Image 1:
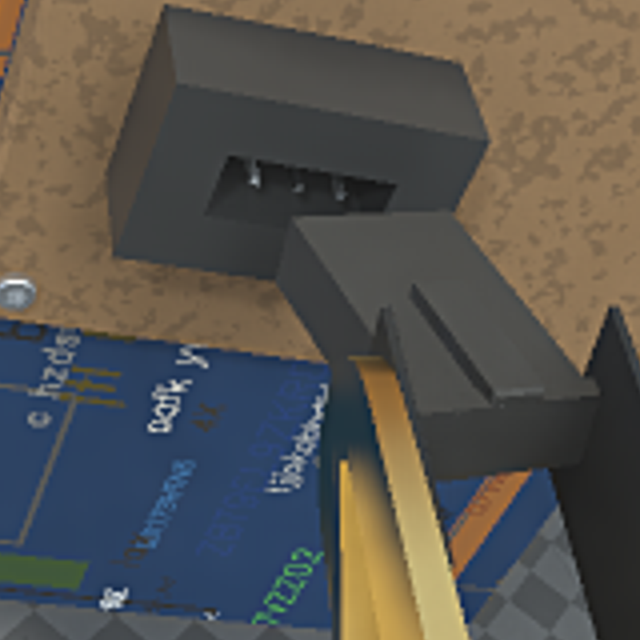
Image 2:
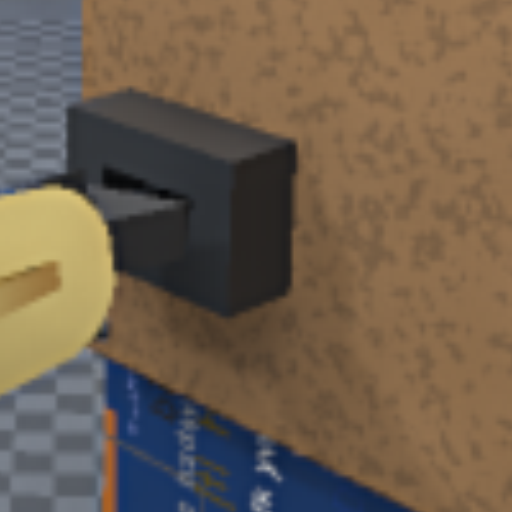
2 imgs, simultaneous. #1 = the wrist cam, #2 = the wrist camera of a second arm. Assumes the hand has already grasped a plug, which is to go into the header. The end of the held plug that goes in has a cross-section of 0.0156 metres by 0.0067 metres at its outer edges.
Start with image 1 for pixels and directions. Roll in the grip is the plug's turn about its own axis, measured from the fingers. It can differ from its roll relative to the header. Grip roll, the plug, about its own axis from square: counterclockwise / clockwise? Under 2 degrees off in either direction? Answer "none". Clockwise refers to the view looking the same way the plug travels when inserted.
clockwise
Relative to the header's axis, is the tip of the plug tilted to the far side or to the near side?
far side
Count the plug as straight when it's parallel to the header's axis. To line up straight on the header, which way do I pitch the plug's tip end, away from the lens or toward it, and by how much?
Toward the lens, 3.4°
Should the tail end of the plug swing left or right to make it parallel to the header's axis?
left
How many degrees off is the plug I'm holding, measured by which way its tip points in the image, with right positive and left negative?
-15.0°
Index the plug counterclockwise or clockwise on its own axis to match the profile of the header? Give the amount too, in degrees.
5.0 degrees clockwise
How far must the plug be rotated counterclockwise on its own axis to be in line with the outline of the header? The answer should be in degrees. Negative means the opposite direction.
-5.0
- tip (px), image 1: (362, 244)
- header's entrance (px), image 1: (300, 200)
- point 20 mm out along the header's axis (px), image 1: (337, 364)
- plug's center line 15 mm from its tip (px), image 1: (437, 348)
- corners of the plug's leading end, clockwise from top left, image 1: (289, 215), (448, 208), (429, 270), (274, 280)
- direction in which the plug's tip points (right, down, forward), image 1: [-0.26, -0.58, 0.77]
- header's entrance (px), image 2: (144, 207)
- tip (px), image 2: (133, 219)
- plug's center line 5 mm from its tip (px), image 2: (110, 224)
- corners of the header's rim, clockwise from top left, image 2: (101, 164), (190, 198), (189, 253), (100, 216)
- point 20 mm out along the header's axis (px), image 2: (26, 246)
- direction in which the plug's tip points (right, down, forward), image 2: [0.64, -0.05, 0.76]
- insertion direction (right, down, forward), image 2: [0.79, -0.18, 0.59]
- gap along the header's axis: 6.2 mm
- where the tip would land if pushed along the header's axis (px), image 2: (169, 208)
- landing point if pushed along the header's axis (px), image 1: (350, 197)
